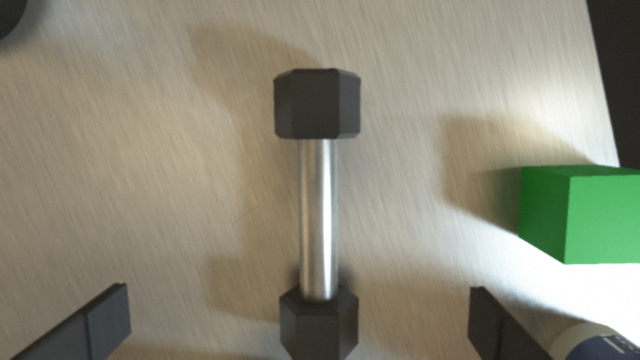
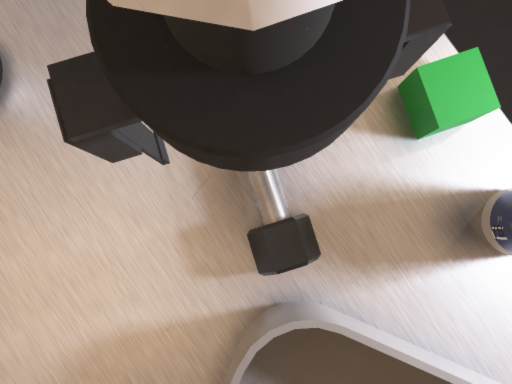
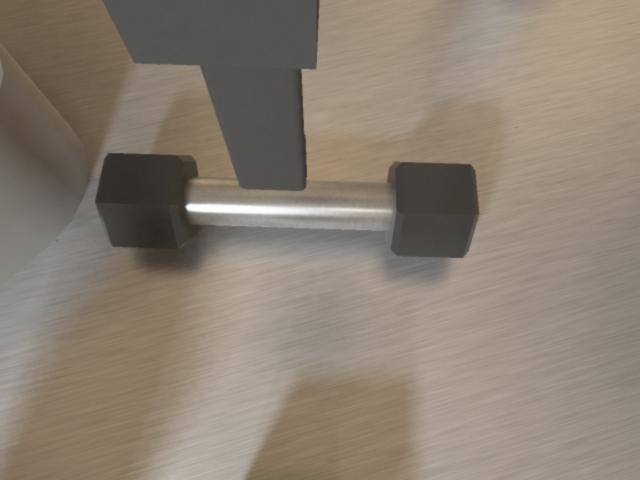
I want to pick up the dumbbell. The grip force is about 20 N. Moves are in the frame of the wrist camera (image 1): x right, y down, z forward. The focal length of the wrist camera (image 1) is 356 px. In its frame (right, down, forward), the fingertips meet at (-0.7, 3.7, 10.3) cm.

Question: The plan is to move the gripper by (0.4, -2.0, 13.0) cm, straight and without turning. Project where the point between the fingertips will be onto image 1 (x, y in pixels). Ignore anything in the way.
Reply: (315, 207)

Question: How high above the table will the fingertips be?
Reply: 1.2 cm

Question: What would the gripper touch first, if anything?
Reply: Nothing
